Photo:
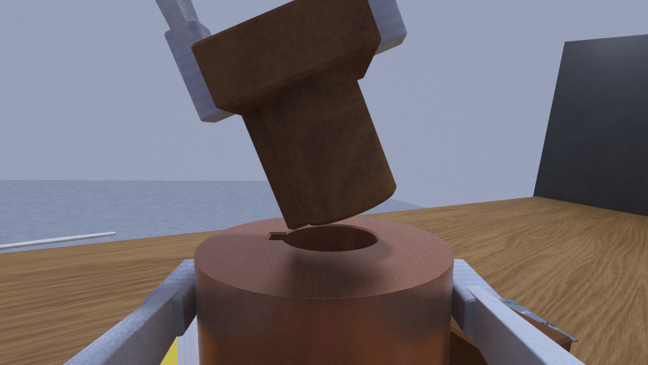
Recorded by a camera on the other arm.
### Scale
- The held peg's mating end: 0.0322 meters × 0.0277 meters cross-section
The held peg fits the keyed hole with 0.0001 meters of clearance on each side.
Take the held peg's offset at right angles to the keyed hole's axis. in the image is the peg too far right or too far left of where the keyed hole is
too far right
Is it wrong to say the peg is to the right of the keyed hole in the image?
No
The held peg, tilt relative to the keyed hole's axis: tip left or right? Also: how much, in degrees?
21° right
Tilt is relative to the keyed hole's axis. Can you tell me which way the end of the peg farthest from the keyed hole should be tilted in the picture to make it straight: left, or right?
Right
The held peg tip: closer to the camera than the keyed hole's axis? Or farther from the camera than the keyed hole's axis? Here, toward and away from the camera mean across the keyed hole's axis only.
closer
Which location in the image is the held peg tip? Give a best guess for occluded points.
[351, 206]
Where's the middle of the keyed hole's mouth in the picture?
[330, 235]
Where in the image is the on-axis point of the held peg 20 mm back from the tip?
[325, 140]
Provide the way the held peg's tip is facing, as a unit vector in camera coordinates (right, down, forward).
[0.37, 0.93, 0.10]
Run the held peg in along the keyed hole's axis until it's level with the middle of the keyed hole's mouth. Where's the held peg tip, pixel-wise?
[350, 241]
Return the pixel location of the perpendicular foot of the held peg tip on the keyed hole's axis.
[330, 203]
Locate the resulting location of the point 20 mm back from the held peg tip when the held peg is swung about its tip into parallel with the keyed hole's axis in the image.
[351, 135]
